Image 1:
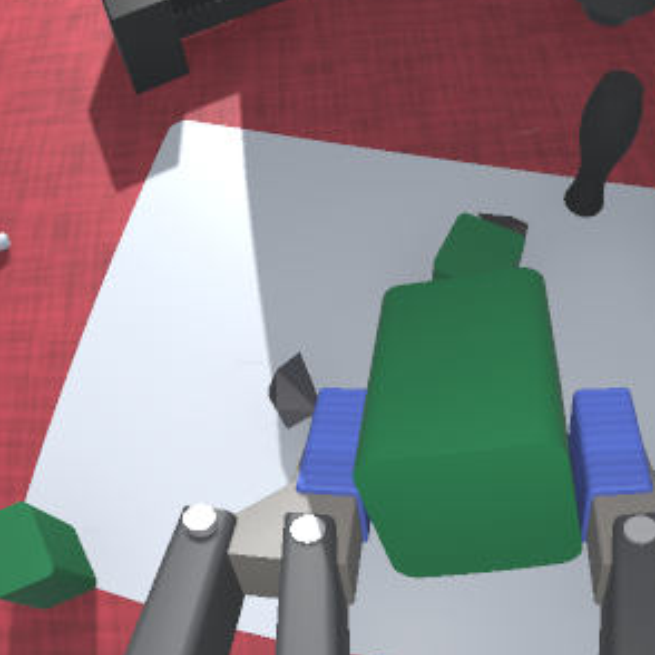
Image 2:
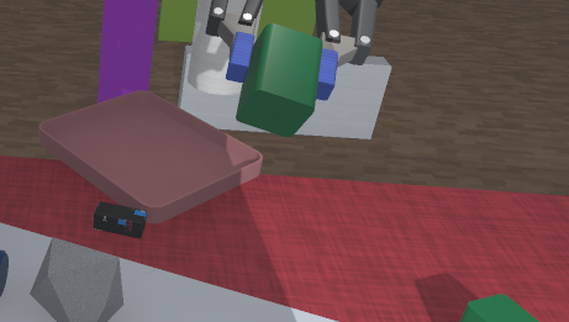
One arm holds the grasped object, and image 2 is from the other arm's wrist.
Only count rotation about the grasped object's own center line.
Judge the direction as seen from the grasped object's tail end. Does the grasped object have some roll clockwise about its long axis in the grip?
no

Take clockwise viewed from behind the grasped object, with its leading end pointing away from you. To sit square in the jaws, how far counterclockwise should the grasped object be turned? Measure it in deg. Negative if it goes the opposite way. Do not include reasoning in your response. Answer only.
-10.1

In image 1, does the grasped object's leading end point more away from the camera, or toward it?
away

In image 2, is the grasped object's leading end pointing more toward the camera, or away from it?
toward
